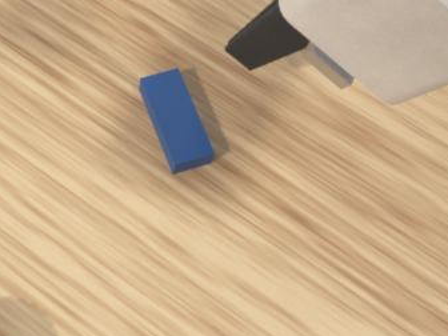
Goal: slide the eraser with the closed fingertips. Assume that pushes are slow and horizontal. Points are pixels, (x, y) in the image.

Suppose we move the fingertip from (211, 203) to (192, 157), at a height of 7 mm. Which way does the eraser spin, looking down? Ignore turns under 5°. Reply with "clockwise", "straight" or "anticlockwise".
straight
